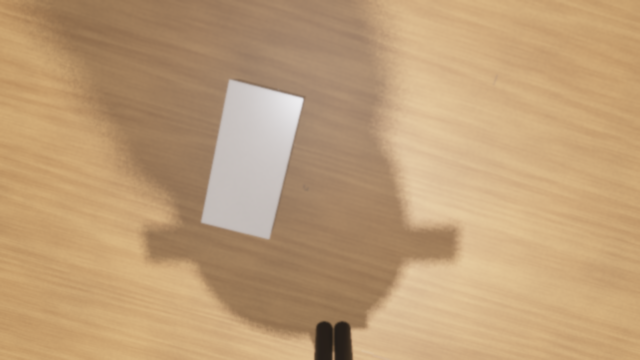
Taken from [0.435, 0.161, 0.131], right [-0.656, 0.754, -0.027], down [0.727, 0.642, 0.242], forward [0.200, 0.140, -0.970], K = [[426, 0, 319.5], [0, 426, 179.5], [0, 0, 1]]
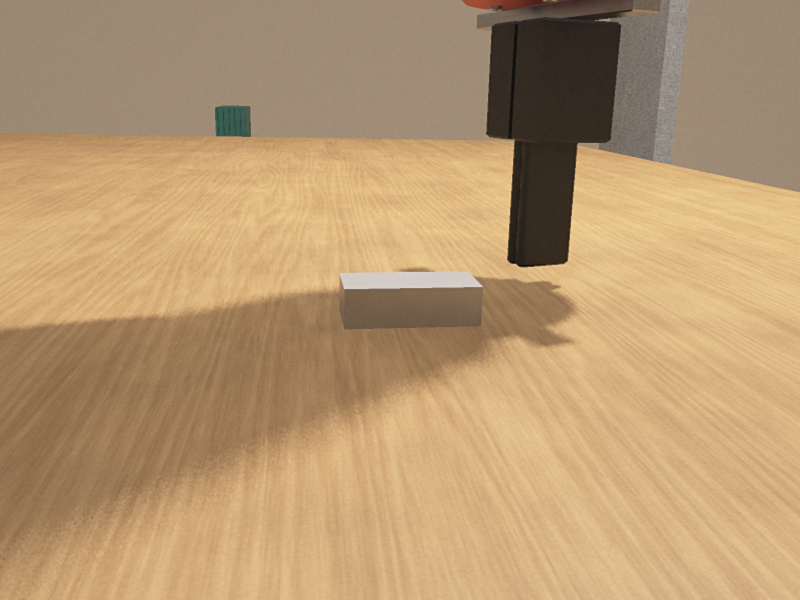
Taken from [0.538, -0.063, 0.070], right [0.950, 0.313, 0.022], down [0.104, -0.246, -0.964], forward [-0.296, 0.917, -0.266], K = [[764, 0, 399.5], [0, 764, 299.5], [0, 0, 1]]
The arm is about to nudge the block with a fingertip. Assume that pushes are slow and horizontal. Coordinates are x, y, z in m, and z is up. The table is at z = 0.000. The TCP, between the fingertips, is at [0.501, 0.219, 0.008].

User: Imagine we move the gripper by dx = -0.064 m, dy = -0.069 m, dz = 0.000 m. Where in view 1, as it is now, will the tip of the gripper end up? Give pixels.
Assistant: [298, 52]

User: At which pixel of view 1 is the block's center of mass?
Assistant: [254, 158]

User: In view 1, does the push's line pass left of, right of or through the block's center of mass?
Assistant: Right of it

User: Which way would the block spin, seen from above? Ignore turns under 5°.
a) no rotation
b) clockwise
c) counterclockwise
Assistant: c
